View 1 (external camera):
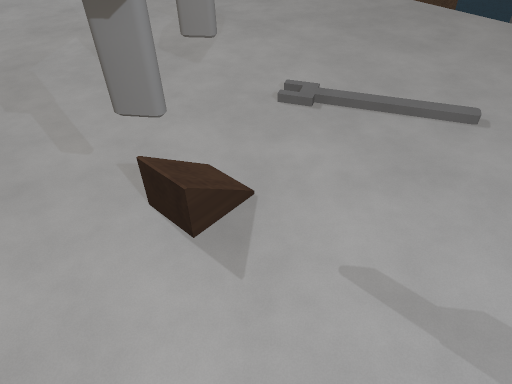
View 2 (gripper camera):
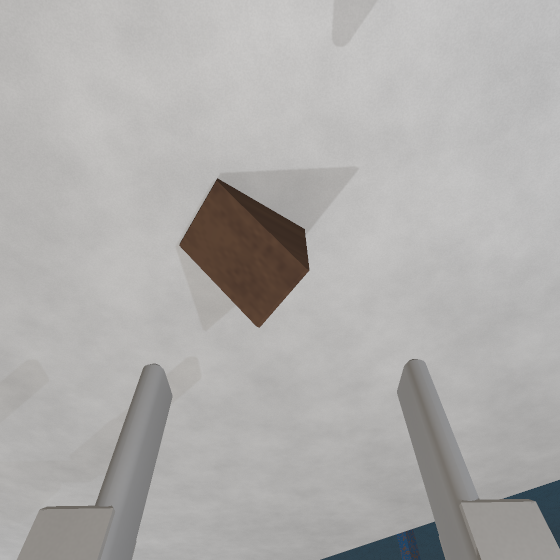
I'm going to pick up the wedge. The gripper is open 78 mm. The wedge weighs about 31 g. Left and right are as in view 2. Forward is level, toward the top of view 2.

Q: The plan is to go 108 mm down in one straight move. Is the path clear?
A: No
